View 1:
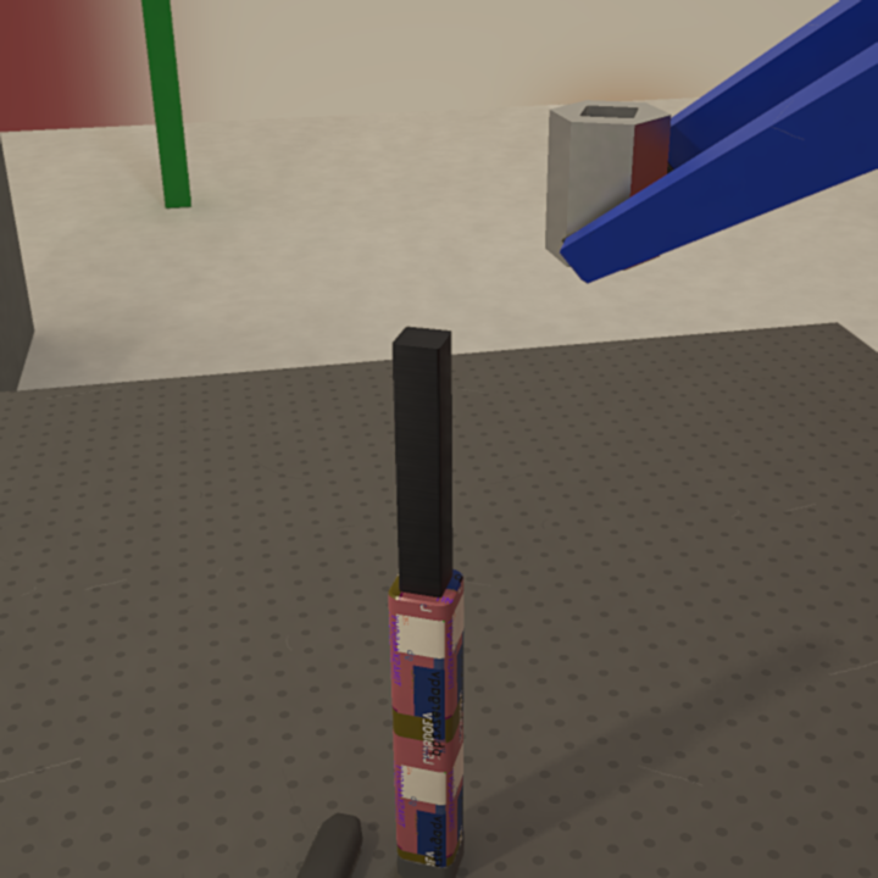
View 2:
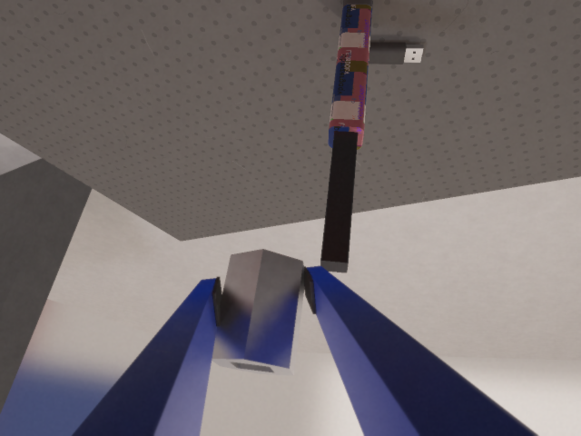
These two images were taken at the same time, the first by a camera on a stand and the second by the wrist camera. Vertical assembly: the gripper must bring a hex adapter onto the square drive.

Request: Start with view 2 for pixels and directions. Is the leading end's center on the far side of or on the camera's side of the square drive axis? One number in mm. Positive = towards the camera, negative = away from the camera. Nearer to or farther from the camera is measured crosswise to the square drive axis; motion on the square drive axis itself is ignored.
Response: +39.6
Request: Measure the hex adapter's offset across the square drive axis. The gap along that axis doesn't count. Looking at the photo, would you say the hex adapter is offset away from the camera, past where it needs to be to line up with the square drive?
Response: No
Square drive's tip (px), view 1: (422, 337)
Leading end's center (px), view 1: (601, 253)
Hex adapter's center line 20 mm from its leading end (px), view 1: (606, 175)
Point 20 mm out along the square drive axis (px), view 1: (420, 262)
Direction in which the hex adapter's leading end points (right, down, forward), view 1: [0.01, 0.89, 0.45]
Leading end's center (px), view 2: (269, 265)
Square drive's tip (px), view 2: (333, 267)
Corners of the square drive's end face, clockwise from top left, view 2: (320, 260), (348, 263), (346, 273), (320, 270)
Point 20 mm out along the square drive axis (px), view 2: (330, 308)
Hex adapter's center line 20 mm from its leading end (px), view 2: (260, 319)
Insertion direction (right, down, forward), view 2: [0.13, -0.89, 0.44]
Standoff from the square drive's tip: 18.6 mm
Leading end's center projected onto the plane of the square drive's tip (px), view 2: (277, 220)
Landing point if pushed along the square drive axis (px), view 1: (598, 320)
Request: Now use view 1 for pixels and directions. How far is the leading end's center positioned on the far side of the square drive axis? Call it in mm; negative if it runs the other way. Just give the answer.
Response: +13.2
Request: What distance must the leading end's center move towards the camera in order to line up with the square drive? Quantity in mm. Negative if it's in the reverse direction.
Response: +13.2
